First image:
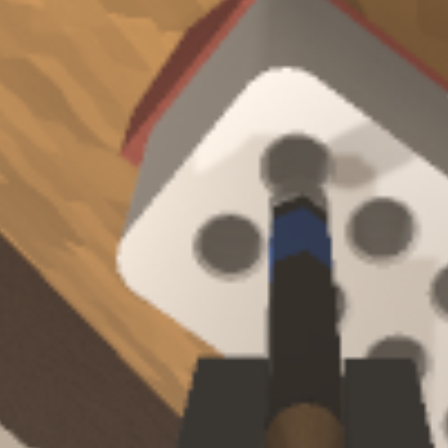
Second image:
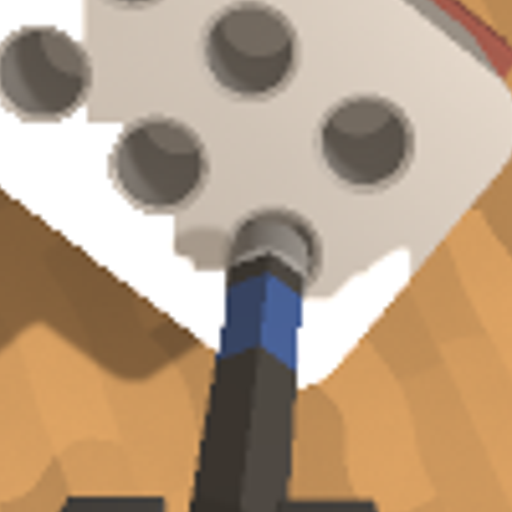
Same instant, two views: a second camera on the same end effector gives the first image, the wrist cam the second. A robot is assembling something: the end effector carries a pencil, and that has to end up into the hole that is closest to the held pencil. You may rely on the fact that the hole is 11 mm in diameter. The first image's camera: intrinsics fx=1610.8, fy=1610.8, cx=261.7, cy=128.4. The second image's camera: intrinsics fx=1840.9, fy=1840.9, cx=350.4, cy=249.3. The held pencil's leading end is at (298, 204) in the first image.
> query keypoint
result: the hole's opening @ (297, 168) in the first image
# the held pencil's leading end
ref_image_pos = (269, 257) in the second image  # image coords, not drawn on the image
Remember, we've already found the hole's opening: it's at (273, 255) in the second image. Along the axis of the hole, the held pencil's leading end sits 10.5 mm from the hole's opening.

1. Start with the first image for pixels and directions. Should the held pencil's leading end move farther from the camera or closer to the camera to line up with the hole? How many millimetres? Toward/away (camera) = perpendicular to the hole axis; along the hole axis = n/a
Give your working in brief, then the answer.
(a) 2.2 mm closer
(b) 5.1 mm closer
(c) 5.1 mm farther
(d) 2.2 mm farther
The first image: leading end at (298, 204), hole at (297, 168)
The second image: leading end at (269, 257), hole at (273, 255)
Let g be the gap along the axis, d the offset away from the first image's camera, and s the offset to the right in the first image
s ≈ 0.3 mm
In the first image it looks 5.9 mm out along the axis: 0.37 g + 0.93 d = 5.9
In the second image it looks 0.3 mm out along the axis: 0.23 g - 0.97 d + 0.08 s = 0.3
Solving: g = 10.4 mm, d = 2.2 mm
Answer: a
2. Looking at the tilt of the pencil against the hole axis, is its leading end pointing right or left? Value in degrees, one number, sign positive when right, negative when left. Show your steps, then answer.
Leading end at (298, 204)
50 mm back along its center line: (301, 308)
If it were straight, that would be at (296, 347)
The difference has a component of 4.6 px right
At about 7.44 px/mm, that's 4.6 / 7.44 = 0.6 mm
Its back end leans asin(0.6 / 50) = 1° that way, so its leading end points left
Answer: -1
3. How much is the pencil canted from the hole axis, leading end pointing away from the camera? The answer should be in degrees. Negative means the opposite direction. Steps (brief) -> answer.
If it were straight, the pencil would be seen about 23° from end-on
It's seen about 16° from end-on
Its back end leans 23 - 16 = 7° closer to the camera, so its leading end points farther from the camera
Answer: 7
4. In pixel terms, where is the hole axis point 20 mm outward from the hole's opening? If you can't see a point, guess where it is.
(296, 214)
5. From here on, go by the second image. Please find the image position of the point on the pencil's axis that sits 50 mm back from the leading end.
(247, 433)
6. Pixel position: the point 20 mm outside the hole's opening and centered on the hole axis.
(268, 294)
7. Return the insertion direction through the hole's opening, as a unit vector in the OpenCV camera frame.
[-0.02, -0.23, 0.97]
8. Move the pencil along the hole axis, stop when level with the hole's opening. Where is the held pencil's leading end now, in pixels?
(271, 238)
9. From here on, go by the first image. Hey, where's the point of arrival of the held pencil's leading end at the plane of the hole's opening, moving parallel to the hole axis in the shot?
(298, 180)
